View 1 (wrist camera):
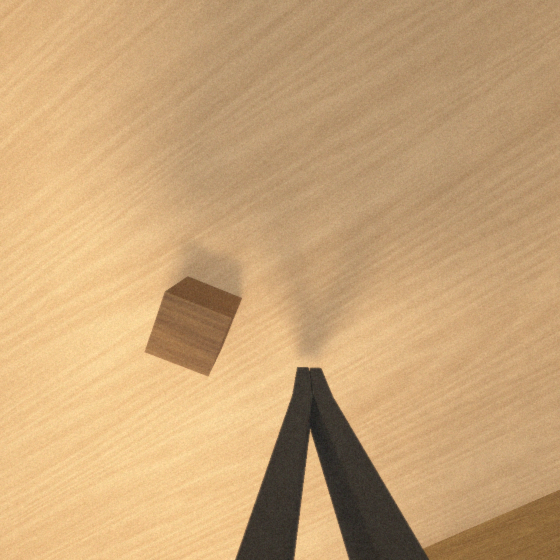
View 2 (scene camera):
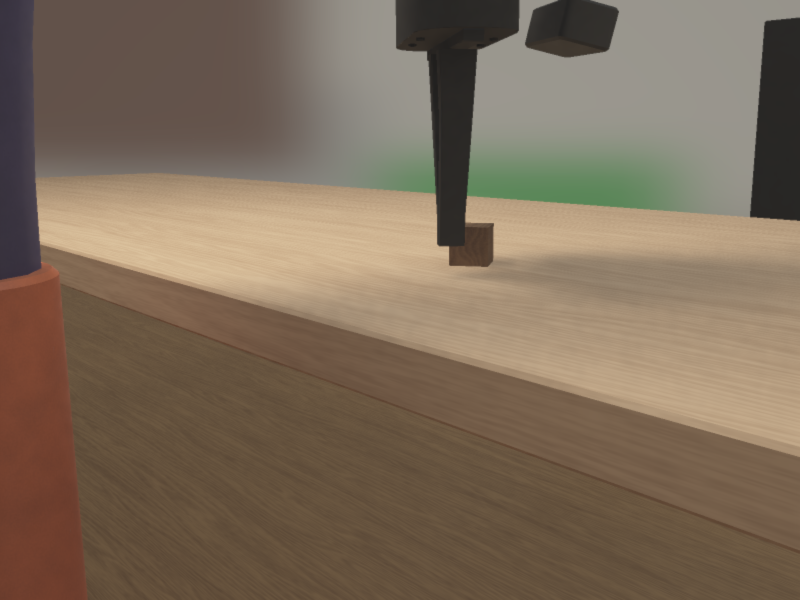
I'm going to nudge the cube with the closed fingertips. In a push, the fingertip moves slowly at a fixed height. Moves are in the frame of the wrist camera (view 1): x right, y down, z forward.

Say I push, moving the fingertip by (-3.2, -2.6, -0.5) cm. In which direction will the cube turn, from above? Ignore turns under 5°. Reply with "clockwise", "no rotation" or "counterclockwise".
counterclockwise

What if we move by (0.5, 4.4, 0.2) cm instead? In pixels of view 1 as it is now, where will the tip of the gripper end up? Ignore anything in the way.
(320, 495)

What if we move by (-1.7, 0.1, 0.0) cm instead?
(264, 387)

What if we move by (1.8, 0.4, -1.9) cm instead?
(367, 416)
